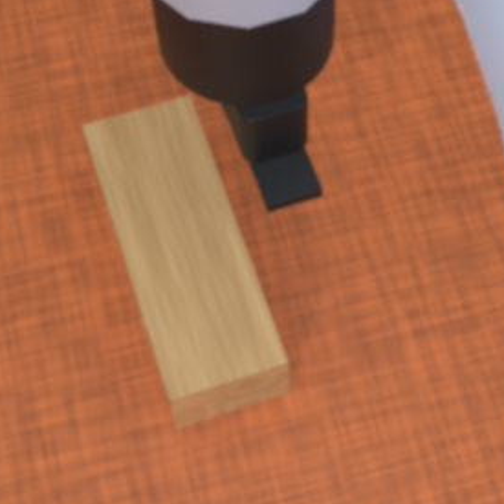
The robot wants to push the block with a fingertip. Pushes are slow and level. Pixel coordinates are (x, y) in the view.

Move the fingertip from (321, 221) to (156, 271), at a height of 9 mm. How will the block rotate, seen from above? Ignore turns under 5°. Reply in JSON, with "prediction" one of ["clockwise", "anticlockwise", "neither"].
{"prediction": "neither"}
